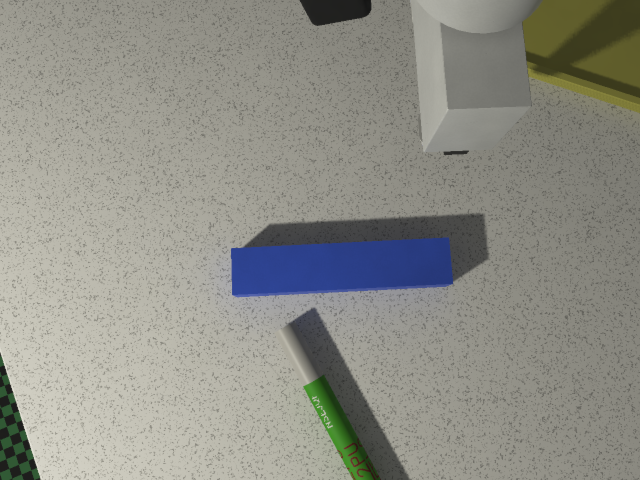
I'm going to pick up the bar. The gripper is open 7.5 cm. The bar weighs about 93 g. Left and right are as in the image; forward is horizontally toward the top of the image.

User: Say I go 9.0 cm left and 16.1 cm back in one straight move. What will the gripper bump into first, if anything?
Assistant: Nothing
